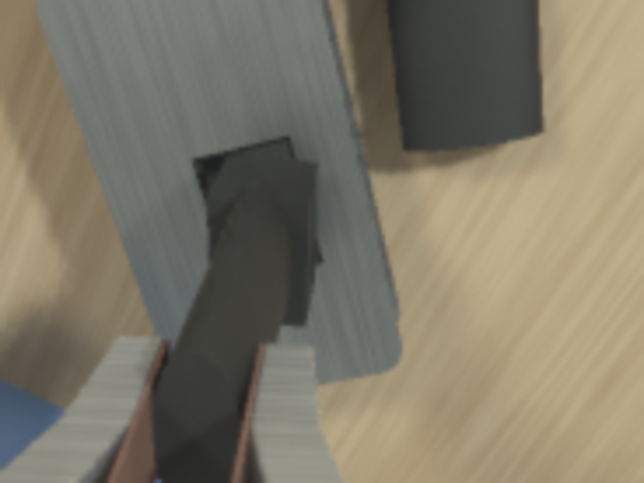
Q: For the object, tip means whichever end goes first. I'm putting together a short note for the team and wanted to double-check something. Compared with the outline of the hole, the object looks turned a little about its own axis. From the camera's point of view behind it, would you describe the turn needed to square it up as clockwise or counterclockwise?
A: Counterclockwise
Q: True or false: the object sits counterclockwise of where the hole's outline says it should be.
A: False.
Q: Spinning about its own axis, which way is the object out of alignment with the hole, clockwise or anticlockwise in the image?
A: It's out clockwise.
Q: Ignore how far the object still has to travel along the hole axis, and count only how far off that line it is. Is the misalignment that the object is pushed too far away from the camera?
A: No
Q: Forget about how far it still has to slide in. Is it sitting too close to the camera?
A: Yes
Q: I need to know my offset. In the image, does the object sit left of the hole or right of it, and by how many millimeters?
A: Right of it, 3.0 mm
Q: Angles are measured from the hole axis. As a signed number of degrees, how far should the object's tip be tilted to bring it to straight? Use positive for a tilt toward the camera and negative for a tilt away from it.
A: -5.4°
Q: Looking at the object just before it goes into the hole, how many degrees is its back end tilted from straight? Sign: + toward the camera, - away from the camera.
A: -5.4°
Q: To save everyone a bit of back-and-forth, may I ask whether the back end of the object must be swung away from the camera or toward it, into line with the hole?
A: Toward
